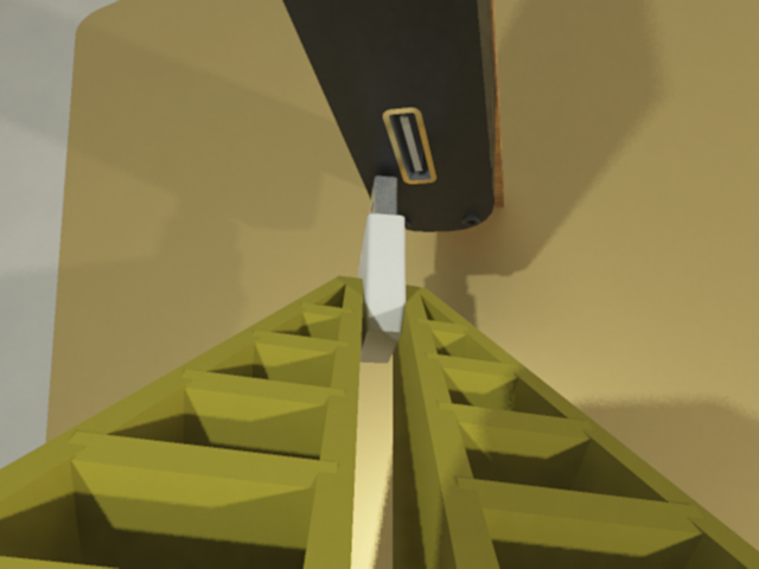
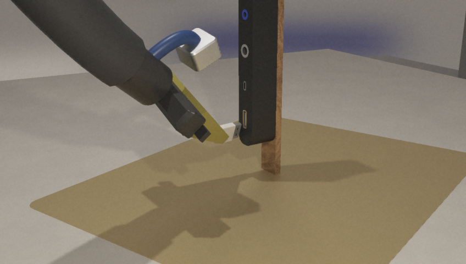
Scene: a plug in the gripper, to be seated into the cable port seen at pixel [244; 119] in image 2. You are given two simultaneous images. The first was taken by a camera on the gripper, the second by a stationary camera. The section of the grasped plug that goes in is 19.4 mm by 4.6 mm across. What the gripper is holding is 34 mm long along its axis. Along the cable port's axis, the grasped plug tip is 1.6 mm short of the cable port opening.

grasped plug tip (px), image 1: [380, 202]
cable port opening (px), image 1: [411, 149]
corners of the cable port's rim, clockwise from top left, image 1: [388, 114], [414, 111], [431, 179], [408, 180]
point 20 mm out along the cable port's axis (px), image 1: [403, 237]
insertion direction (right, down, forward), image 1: [0.10, -0.90, 0.42]
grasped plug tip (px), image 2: [238, 129]
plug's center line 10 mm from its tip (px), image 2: [232, 131]
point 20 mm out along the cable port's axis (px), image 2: [230, 122]
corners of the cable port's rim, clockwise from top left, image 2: [243, 110], [245, 111], [245, 128], [243, 127]
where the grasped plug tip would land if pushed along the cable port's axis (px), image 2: [240, 129]
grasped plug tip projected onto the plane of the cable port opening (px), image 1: [381, 196]
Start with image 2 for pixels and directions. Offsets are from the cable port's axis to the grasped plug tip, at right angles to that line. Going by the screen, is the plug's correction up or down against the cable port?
The correction is up on the screen.
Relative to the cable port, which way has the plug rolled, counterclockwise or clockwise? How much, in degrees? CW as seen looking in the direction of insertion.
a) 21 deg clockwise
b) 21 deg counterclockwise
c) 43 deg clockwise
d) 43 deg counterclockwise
a
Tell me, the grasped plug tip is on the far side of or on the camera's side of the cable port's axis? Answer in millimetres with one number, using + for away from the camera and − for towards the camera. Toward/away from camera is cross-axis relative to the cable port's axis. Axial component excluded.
14.4
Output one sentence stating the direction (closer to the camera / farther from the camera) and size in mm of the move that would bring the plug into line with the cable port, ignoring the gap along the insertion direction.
Move it 14.4 mm closer to the camera.
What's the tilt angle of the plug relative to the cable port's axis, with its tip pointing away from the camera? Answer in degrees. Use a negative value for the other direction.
5
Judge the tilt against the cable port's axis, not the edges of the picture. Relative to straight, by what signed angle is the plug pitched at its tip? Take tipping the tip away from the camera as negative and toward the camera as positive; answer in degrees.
-5°
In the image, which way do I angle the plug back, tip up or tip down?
Tip down
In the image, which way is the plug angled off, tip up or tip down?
Tip up
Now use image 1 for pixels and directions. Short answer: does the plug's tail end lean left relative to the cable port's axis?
no
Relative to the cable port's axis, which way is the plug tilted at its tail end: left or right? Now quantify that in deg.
5 deg right
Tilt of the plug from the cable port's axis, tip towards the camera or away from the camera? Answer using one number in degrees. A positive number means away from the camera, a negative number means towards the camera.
1
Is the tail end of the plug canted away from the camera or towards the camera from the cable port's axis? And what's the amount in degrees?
1 deg towards
